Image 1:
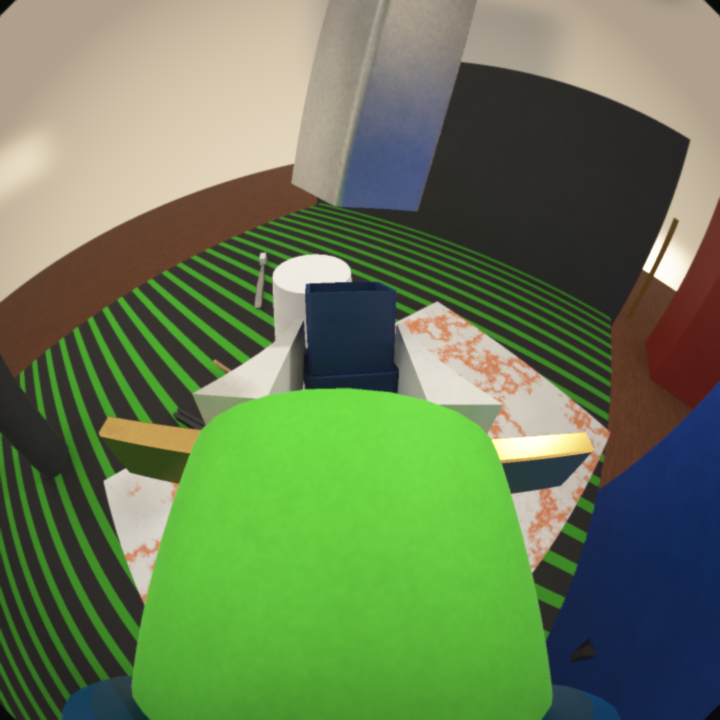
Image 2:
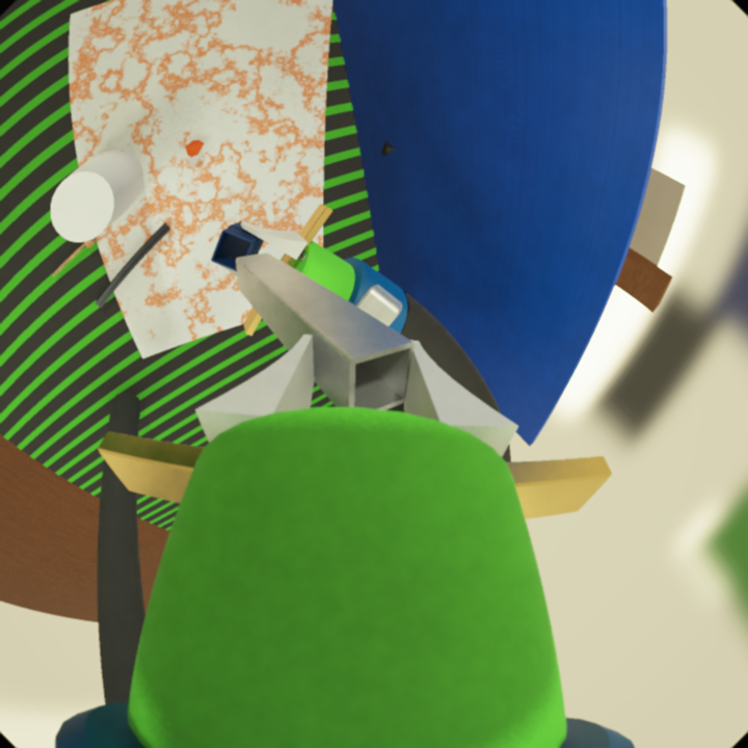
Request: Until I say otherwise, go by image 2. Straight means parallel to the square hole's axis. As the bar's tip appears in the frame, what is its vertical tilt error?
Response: Tip tilted up
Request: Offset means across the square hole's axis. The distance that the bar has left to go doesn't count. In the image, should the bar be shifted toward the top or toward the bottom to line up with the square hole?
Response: Toward the top
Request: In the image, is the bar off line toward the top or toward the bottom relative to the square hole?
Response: Toward the bottom
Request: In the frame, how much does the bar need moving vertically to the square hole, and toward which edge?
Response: 11 mm, toward the top edge
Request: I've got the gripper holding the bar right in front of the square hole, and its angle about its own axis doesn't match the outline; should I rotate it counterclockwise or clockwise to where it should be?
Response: Rotate it 27° clockwise.
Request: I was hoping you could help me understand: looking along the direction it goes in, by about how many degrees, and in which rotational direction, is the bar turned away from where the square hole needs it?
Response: 27° counterclockwise
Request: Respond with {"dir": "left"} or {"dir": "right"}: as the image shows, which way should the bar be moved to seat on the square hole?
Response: {"dir": "left"}
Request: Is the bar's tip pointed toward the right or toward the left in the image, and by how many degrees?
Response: Toward the left, 24°
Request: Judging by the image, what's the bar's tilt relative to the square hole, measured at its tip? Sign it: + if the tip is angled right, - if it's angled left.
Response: -24°
